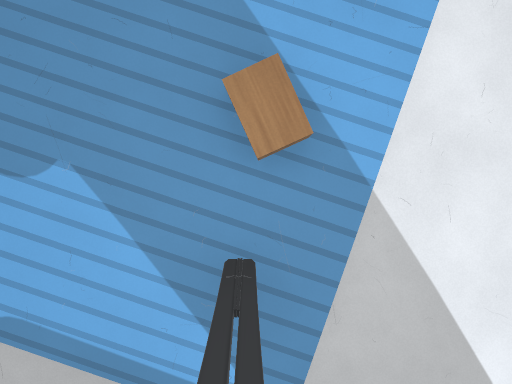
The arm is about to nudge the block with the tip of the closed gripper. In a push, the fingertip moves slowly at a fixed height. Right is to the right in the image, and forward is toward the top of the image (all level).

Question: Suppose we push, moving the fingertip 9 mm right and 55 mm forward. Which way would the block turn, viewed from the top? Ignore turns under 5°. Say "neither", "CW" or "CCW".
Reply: neither
